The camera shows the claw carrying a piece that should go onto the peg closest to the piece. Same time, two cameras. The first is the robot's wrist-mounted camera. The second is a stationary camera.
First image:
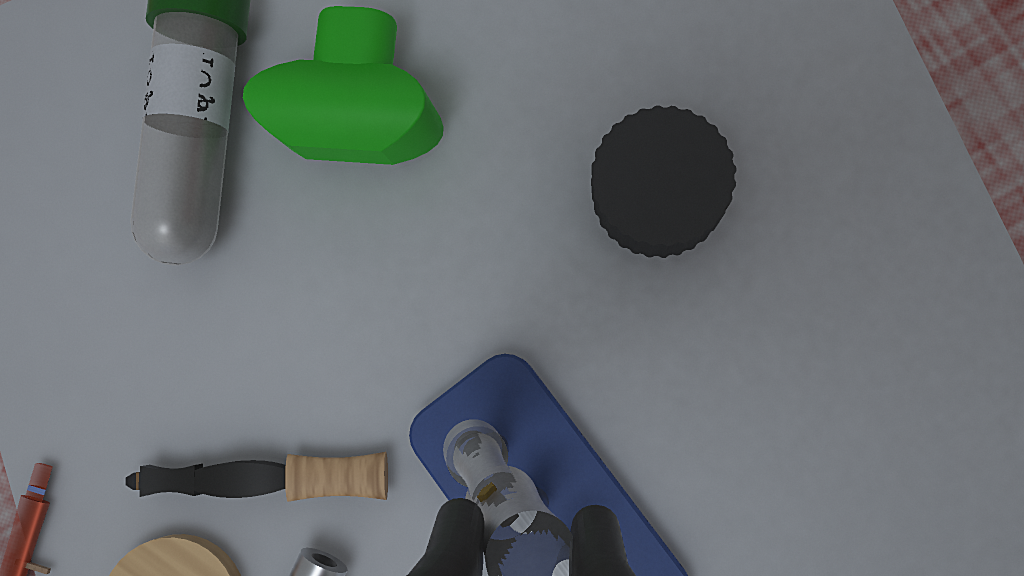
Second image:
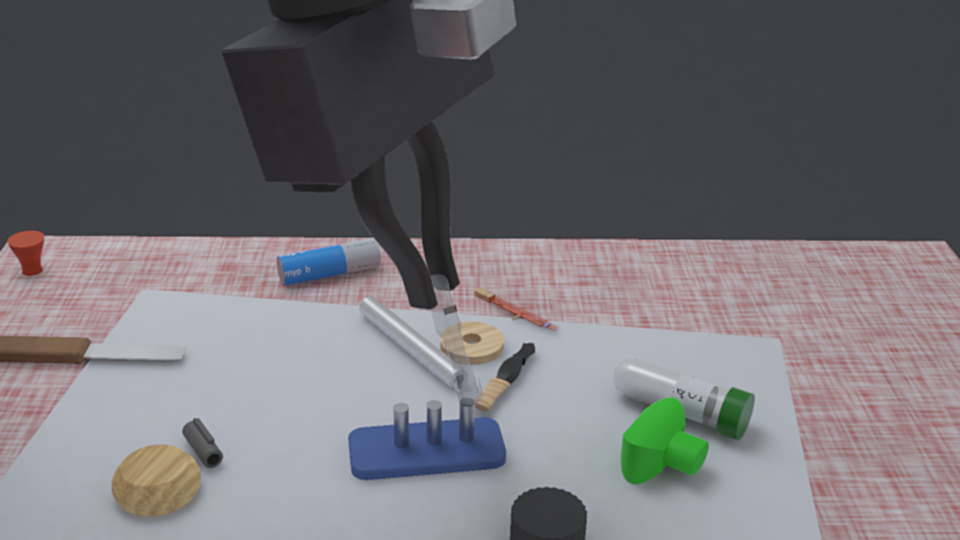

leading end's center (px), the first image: (472, 448)
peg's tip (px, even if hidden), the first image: (480, 454)
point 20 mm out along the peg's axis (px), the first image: (466, 460)
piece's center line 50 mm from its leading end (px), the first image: (501, 501)
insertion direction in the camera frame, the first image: [0.11, 0.12, 0.99]
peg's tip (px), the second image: (467, 402)
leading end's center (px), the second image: (470, 396)
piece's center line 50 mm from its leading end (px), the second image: (449, 329)
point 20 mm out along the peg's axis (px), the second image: (467, 371)
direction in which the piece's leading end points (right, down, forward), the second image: [0.22, 0.76, 0.62]
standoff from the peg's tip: 3.8 mm
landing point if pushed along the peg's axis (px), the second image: (470, 401)
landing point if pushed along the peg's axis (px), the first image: (475, 447)
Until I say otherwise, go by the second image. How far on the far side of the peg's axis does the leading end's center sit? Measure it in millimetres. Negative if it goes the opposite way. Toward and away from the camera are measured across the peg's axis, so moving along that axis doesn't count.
0.3
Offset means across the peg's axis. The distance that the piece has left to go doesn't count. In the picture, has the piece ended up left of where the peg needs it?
No
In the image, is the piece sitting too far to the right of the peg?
Yes
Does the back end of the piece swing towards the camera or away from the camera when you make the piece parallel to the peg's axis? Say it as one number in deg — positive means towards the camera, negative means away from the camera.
-10
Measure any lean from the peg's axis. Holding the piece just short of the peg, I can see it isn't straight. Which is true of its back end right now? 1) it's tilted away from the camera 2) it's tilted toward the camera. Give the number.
2
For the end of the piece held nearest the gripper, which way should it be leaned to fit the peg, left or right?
right
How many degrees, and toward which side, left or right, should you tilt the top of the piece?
14 degrees, right
